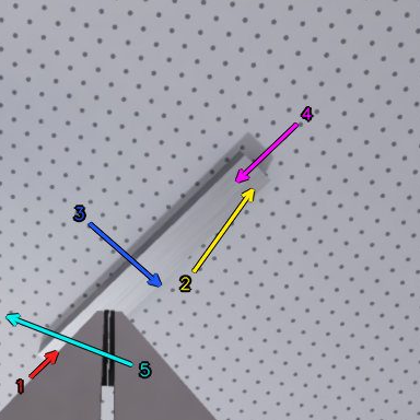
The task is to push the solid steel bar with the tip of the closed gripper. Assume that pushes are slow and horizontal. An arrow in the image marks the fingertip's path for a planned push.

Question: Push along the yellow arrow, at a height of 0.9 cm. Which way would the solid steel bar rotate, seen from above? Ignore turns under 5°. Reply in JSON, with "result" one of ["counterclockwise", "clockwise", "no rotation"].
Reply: {"result": "no rotation"}
